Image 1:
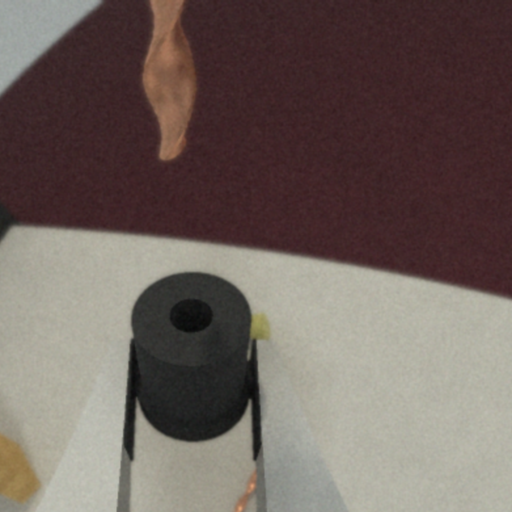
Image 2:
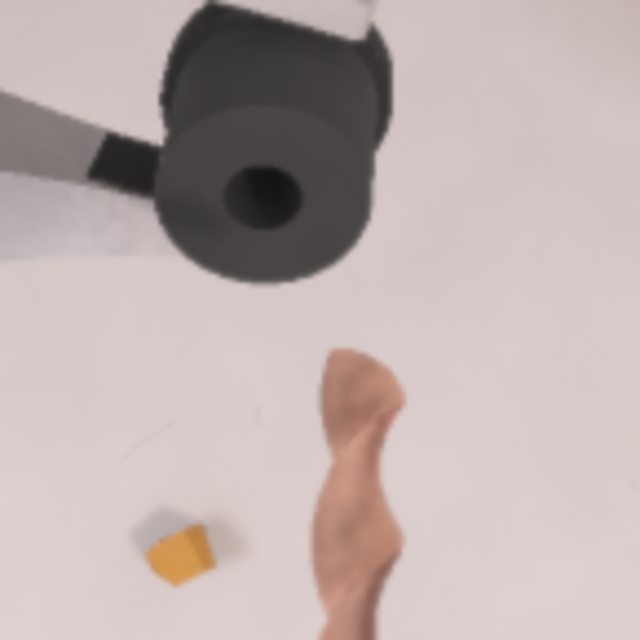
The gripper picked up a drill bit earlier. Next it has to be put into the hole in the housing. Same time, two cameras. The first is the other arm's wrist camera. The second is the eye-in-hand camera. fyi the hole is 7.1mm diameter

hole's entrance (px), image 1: (191, 315)
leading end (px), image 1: (172, 147)
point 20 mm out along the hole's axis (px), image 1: (188, 220)
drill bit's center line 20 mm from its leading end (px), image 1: (166, 12)
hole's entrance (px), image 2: (262, 197)
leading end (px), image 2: (364, 371)
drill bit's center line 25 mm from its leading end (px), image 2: (356, 586)
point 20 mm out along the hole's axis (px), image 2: (246, 322)
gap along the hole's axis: 26 mm
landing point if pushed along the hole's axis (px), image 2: (371, 205)
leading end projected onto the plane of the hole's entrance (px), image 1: (179, 273)
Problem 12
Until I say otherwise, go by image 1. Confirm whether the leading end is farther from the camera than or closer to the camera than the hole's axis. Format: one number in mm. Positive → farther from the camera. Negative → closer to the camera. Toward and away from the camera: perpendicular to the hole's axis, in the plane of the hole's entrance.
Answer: 10
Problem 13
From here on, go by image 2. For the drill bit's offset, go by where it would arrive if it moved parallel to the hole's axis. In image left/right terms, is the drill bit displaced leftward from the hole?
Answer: No
